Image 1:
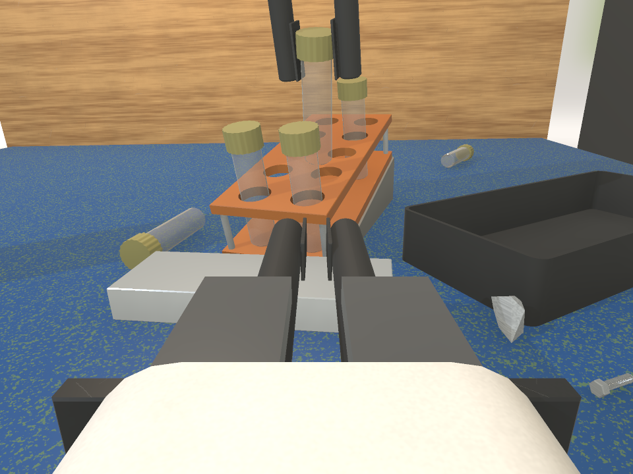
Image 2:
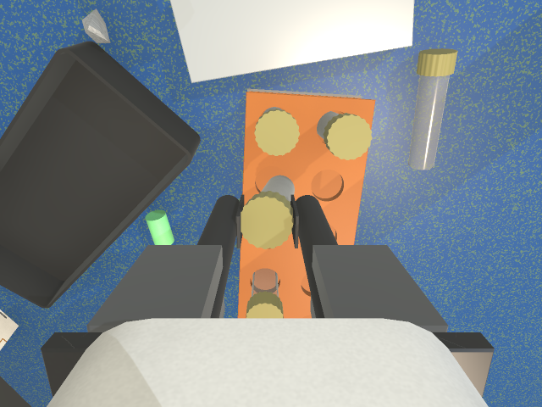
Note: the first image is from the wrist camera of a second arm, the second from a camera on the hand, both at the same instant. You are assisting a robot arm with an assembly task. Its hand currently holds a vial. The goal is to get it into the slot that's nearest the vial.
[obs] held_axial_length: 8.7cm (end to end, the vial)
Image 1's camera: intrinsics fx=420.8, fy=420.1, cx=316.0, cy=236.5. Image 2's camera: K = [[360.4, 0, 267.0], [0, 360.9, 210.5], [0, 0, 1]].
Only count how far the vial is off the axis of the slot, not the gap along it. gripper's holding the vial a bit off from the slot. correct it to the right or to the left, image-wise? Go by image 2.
to the left
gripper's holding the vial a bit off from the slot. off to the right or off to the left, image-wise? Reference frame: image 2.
to the right
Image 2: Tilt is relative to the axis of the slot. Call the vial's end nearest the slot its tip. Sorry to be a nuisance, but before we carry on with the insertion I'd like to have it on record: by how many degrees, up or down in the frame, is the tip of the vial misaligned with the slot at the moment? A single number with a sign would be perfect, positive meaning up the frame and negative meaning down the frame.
-5°
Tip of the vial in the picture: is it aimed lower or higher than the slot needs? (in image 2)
lower
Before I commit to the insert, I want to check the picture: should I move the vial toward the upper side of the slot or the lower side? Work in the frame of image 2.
Move it toward the upper side in the picture.
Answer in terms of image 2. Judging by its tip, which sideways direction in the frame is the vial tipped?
Right
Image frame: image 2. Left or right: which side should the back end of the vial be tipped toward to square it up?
Right
